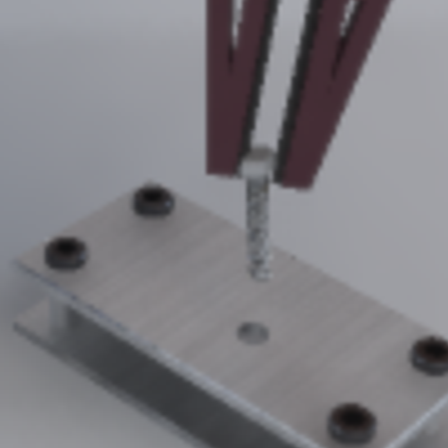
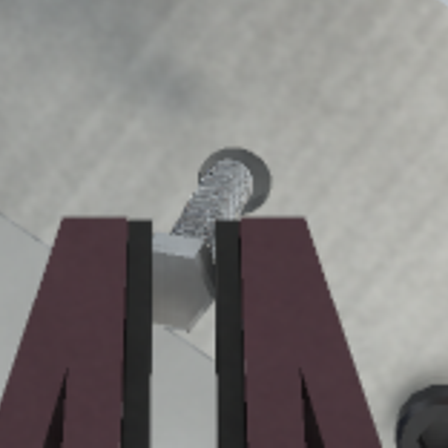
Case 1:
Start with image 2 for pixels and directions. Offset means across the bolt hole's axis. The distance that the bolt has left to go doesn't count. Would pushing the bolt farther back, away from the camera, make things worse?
No

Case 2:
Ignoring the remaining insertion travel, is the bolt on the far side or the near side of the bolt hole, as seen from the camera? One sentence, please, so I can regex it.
It is on the near side.

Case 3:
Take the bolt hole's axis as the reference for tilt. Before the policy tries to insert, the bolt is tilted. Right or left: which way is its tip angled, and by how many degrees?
Right, 7 degrees

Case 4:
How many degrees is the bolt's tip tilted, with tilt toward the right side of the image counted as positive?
7°

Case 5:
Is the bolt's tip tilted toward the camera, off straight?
No.
